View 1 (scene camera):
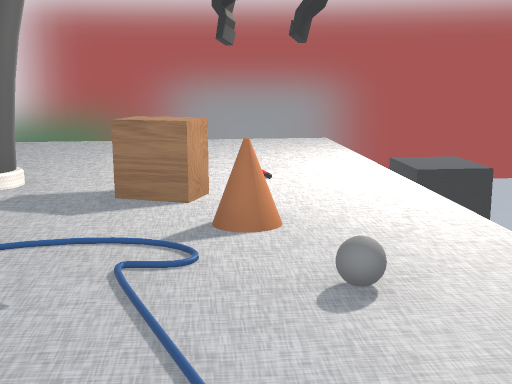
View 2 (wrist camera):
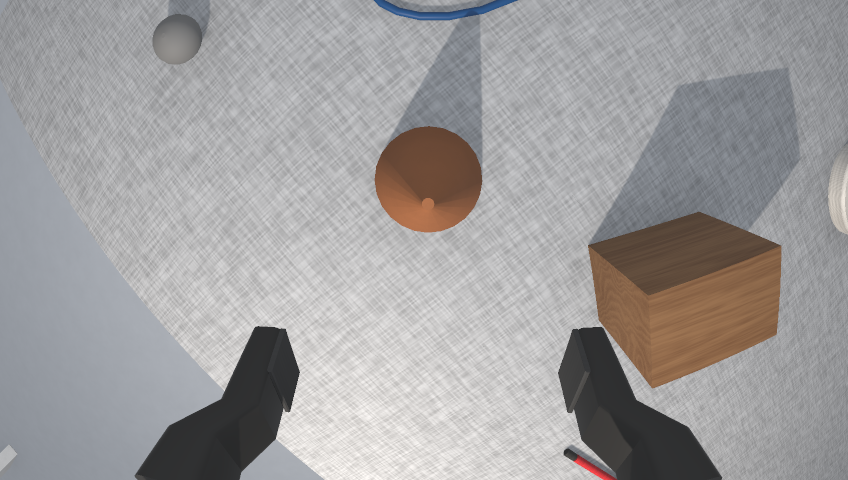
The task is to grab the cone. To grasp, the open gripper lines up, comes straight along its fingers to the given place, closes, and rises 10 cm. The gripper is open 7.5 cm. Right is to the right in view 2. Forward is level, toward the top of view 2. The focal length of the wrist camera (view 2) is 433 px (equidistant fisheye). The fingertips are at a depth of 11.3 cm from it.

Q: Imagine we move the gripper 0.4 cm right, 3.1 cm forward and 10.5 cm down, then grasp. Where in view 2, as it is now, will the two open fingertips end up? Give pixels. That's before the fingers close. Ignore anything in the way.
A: [360, 185] and [515, 185]

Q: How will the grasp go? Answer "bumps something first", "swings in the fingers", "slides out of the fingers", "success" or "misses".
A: success

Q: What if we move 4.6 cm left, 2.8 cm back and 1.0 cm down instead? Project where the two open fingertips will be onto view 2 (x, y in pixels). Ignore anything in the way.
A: [192, 397] and [402, 414]

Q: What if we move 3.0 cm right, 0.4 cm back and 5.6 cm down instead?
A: [409, 291] and [593, 289]
